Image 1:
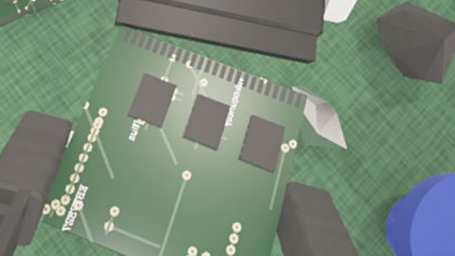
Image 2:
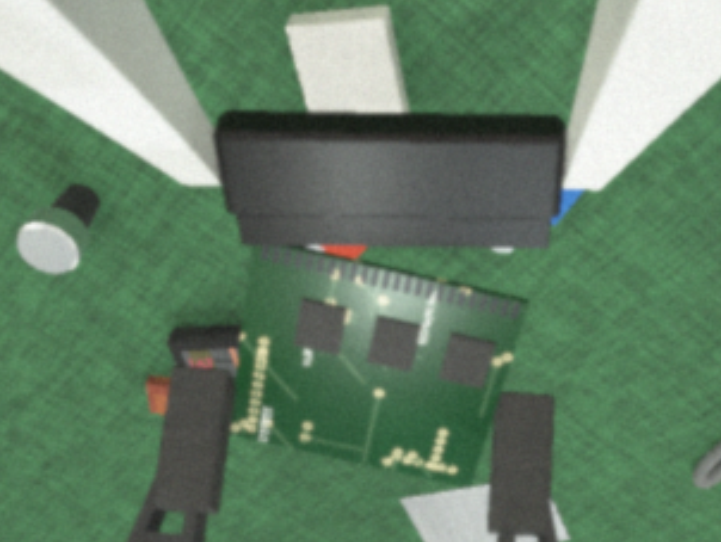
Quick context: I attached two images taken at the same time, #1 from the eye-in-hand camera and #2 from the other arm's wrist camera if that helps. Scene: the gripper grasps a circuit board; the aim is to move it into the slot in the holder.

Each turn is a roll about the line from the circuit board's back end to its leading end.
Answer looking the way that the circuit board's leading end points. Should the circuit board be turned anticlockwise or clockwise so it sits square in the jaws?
Clockwise
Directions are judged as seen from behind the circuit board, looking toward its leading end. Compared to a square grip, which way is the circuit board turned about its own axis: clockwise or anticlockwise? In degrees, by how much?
Anticlockwise, 5°
